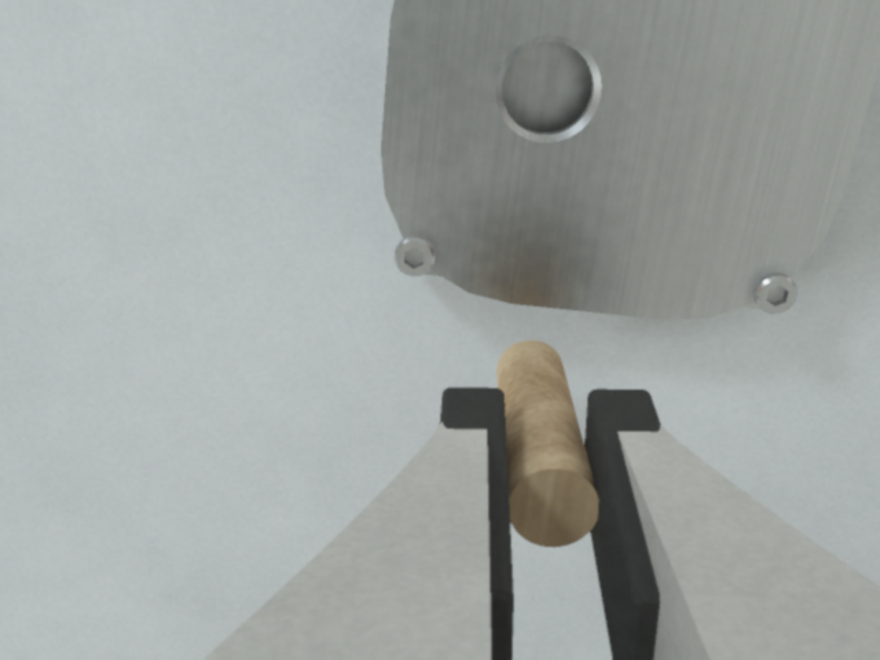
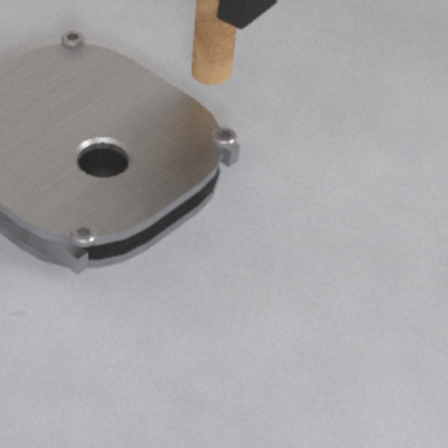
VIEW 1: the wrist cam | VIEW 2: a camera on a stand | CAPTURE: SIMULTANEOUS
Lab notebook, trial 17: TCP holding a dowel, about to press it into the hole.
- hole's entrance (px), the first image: [548, 90]
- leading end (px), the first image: [529, 371]
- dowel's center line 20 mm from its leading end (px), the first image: [541, 440]
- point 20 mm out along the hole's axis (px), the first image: [563, 118]
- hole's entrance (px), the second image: [103, 157]
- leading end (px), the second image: [211, 71]
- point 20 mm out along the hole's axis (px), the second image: [106, 83]
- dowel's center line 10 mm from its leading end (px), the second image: [214, 36]
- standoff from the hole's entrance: 0.3 mm
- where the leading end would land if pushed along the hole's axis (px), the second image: [211, 72]
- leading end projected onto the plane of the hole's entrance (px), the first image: [529, 370]
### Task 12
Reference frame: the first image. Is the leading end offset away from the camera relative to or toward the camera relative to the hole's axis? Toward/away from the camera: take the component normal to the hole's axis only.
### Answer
away
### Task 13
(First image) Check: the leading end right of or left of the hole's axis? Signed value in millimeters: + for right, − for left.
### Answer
-10.1
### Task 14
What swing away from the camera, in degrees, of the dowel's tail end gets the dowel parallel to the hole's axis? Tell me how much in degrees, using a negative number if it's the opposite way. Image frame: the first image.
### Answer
2
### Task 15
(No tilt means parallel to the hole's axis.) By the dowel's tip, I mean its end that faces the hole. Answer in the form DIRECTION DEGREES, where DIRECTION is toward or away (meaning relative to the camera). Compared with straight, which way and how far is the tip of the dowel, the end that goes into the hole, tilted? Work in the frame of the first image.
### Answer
away 2
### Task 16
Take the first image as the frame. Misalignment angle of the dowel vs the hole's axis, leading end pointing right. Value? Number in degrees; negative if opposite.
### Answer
-1
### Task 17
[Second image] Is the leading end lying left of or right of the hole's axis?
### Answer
right
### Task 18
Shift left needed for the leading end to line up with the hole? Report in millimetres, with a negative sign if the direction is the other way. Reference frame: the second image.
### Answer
22.1
